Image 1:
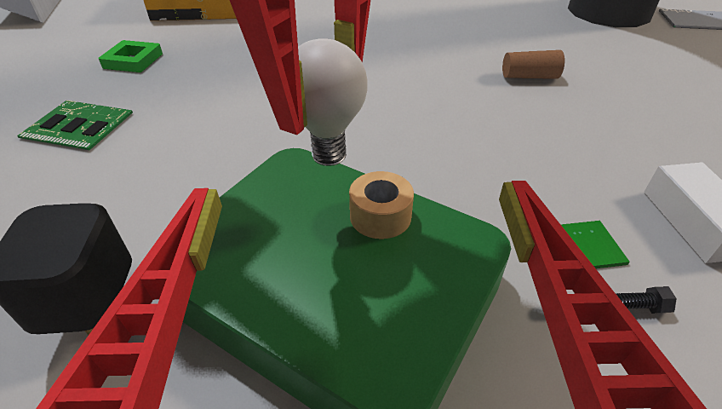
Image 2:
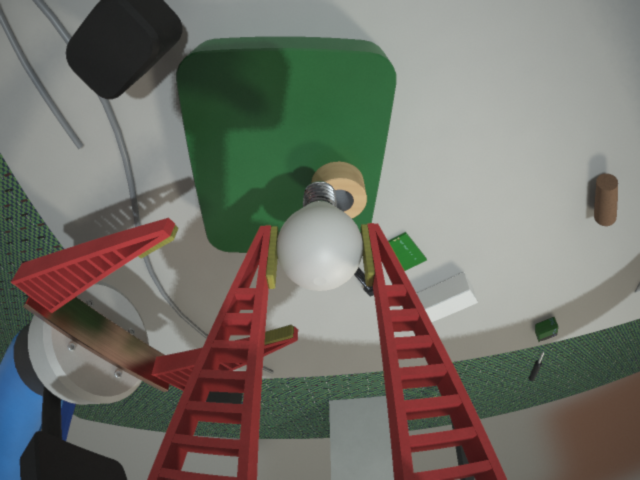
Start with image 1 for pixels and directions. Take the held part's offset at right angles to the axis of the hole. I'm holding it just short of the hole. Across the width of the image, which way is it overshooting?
To the left.
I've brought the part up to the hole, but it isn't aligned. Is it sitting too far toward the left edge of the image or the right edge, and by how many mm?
The left edge, 18.5 mm
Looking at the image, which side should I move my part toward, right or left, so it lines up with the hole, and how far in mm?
Right, 18.5 mm
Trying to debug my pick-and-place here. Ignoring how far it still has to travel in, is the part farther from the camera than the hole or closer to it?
Farther
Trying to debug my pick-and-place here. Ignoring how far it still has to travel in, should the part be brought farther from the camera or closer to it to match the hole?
Closer
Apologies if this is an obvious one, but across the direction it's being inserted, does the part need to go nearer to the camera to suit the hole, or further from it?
nearer
